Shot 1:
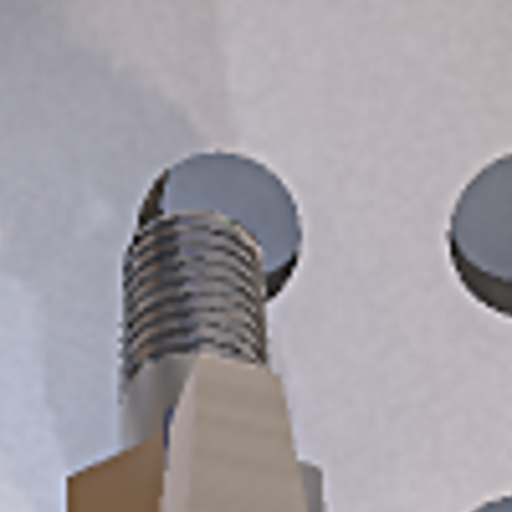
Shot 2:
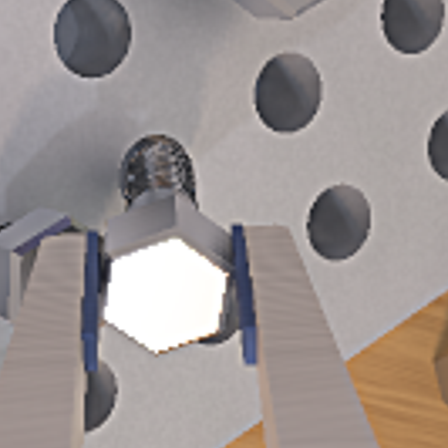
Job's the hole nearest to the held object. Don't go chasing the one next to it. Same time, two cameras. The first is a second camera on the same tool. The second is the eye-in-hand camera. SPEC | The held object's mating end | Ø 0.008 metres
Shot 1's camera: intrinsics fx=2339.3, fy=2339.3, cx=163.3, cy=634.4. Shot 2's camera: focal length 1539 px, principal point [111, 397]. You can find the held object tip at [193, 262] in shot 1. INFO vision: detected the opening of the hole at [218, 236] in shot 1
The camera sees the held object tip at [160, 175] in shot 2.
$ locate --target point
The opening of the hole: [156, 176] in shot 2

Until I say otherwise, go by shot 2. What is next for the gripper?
Swing the held object's back end 23.8° toward the top of the picture and 22.4° further from the camera, pivoting on its leading end. Shift the held object 1.4 mm further from the camera. Then push it straight in.

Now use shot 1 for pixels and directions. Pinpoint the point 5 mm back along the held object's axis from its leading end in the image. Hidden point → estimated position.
[194, 322]

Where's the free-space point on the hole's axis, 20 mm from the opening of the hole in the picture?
[184, 292]

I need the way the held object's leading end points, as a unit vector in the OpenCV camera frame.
[0.00, -0.76, 0.65]

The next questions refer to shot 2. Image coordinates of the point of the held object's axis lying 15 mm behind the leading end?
[163, 236]

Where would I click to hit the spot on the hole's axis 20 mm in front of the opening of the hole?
[248, 196]

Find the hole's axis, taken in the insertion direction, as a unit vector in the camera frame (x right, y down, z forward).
[-0.45, -0.23, 0.86]

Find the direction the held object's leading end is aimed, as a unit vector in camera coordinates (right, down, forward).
[0.01, -0.54, 0.84]

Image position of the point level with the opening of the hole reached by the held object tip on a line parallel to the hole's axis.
[145, 171]

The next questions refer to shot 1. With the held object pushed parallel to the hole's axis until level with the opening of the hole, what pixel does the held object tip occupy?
[199, 252]
